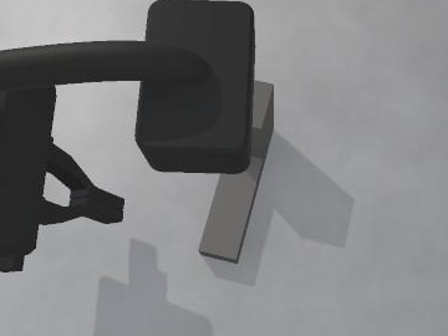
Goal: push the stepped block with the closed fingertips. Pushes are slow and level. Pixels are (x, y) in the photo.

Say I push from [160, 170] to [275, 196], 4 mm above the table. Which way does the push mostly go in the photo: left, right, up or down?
right

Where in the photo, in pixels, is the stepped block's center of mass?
[243, 155]

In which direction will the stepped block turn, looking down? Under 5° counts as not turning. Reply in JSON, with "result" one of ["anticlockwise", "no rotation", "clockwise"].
{"result": "anticlockwise"}
